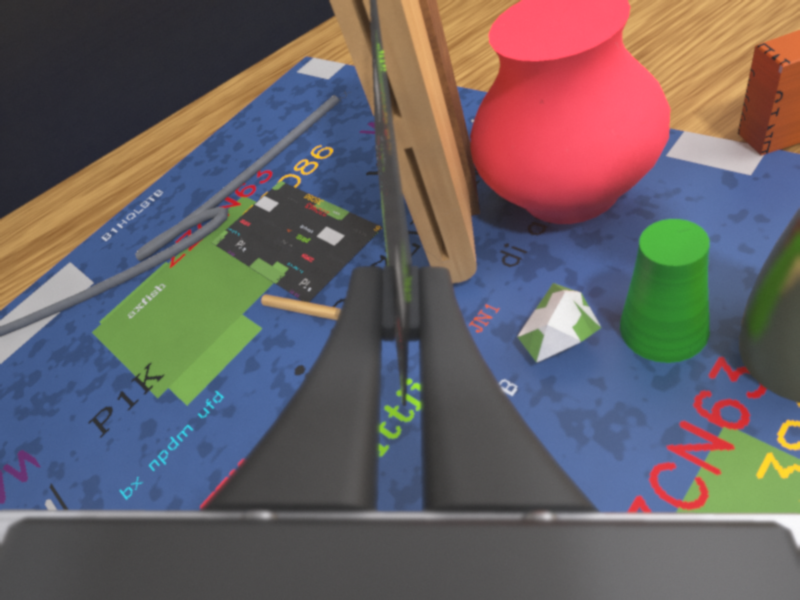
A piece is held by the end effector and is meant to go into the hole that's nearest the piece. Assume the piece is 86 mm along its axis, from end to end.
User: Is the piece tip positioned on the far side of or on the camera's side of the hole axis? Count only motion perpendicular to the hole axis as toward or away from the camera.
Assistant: far side
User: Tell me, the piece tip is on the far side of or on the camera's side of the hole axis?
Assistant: far side
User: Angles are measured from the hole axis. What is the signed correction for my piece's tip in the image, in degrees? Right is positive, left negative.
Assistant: 6°
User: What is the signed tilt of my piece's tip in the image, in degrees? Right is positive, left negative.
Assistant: -6°
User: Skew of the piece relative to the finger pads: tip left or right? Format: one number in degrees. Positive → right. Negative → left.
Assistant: -6
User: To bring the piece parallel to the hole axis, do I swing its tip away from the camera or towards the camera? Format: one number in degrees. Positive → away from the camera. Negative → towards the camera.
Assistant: 5
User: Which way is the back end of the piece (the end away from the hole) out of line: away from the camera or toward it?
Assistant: Away from the camera
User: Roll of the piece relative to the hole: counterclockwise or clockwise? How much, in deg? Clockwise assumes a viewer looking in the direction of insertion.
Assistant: clockwise, 17°
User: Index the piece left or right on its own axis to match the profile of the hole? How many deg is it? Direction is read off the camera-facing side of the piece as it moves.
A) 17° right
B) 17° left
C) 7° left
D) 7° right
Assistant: B
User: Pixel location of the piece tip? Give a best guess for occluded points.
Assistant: (374, 70)
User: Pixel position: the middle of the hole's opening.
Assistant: (368, 34)
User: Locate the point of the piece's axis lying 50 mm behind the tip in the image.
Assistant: (389, 207)
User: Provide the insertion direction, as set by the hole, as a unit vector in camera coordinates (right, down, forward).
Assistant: [0.00, -0.78, 0.62]
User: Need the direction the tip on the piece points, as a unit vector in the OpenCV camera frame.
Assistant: [-0.10, -0.83, 0.55]
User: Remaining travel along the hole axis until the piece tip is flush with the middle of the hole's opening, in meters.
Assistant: 0.009 m
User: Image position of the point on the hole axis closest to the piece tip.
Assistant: (367, 50)
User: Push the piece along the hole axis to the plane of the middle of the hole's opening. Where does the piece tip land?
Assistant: (375, 53)
